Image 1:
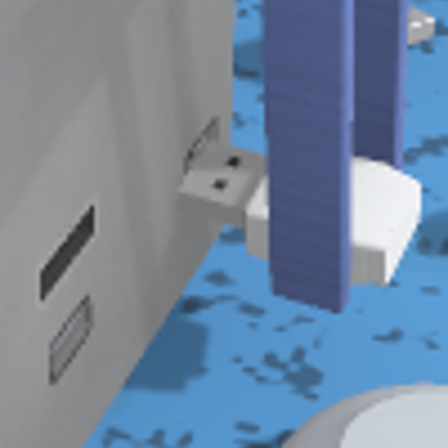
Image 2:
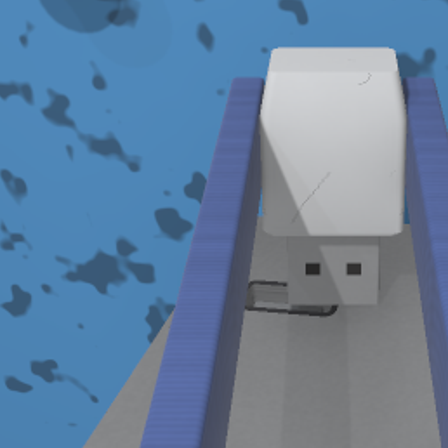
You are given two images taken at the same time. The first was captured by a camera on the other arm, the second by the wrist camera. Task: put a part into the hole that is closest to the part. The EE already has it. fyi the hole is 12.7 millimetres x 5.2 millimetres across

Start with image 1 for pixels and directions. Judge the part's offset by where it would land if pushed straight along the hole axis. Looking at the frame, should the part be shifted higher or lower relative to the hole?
Higher
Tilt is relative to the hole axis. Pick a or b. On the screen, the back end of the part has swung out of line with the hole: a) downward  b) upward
a
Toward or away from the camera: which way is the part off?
Toward the camera
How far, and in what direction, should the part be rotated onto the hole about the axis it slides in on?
15 degrees clockwise
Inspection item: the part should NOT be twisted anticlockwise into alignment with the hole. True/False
True
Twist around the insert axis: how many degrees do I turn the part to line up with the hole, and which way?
15°, clockwise
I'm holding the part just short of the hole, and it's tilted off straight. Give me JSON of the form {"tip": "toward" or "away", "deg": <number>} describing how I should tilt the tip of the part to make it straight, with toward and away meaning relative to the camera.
{"tip": "toward", "deg": 3}
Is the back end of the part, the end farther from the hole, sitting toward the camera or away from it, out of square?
Toward the camera
